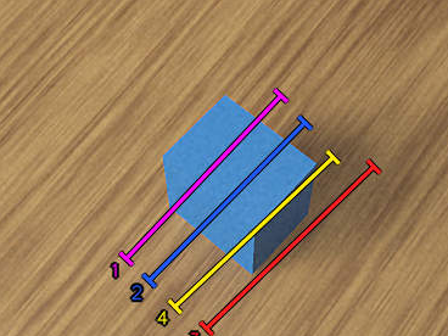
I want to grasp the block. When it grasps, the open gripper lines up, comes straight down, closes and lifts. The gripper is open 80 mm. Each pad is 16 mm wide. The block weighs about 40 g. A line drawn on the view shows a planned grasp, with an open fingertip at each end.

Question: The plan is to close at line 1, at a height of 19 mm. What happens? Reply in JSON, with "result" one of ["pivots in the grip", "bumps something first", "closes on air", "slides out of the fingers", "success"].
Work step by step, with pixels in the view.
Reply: Open fingertips: [126, 258] and [280, 95]
Way in: clear.
The fingers overlap it by 20 mm from their tips.
Width at the pads: 30 mm
Once gripped, the pads press on it head-on.
Weight: about 40 g
Center of mass: [238, 186], 14 mm horizontally from the middle of where it's gripped
The pads can hold that.
Answer: {"result": "success"}
